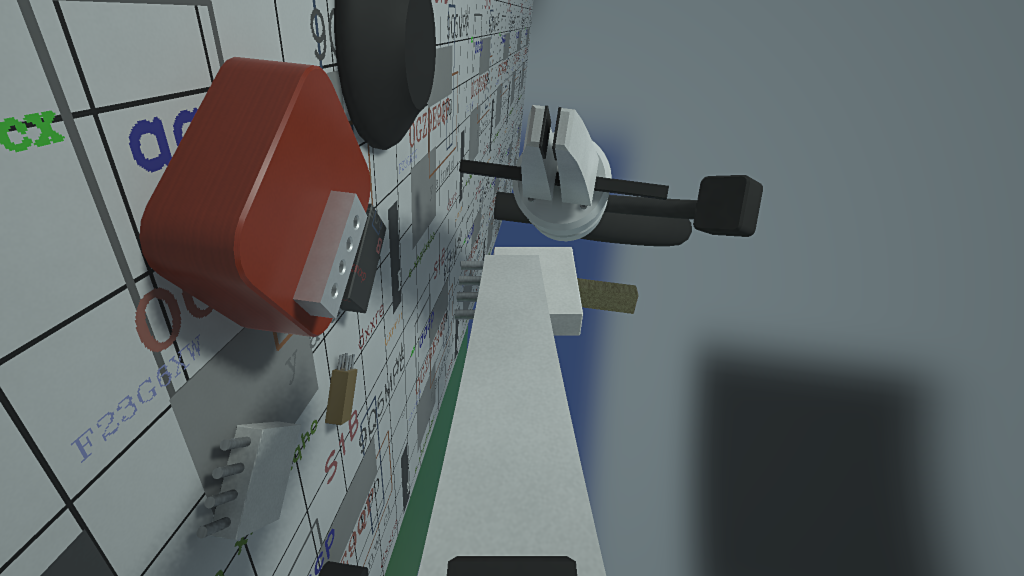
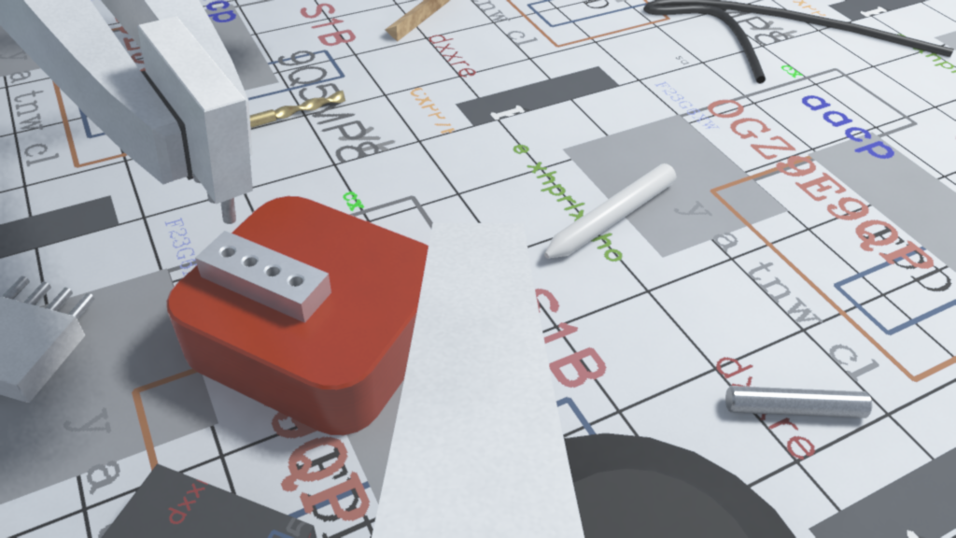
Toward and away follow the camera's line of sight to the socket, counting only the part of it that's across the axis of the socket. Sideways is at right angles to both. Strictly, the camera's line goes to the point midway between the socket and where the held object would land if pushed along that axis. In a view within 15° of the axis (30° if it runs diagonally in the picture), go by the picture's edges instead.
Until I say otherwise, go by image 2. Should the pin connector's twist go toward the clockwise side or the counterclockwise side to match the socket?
counterclockwise
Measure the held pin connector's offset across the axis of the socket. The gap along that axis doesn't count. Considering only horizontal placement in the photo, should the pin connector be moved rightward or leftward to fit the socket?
It should be moved rightward.
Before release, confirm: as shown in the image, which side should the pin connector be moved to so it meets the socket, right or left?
Right
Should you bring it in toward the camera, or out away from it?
Out away from it
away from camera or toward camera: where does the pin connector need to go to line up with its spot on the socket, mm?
away from camera, 4.6 mm
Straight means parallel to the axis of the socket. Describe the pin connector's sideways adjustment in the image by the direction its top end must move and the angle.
Left, 5.5°
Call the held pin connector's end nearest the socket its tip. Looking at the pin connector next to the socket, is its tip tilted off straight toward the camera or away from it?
Its tip is tilted off away from the camera.
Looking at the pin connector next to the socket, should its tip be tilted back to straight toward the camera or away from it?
Its tip should be tilted back toward the camera.
